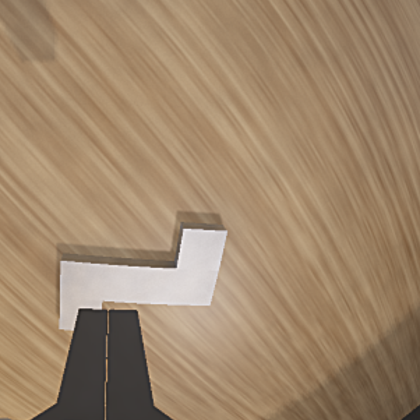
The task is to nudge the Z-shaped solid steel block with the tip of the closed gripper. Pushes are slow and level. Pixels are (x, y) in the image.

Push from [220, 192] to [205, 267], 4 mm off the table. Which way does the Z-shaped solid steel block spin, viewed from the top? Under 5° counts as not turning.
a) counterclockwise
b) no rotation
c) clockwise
c

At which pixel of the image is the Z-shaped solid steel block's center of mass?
[138, 281]

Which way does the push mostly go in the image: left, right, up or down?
down
